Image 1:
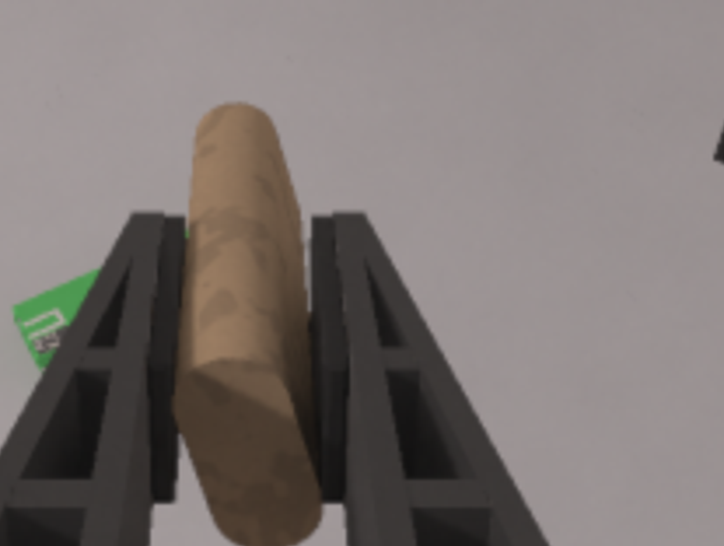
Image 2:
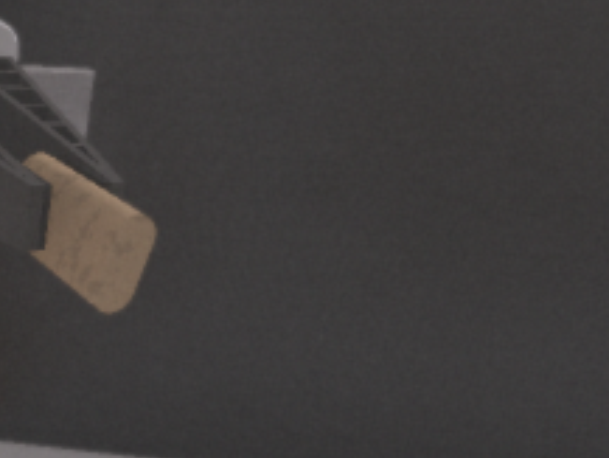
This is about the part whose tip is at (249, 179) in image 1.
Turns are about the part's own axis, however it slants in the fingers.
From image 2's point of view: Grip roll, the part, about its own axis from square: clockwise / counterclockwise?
Clockwise

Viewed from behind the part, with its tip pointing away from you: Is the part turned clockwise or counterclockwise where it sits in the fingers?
Counterclockwise

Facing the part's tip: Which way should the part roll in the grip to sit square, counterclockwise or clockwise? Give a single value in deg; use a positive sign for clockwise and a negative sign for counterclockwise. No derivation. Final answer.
-15
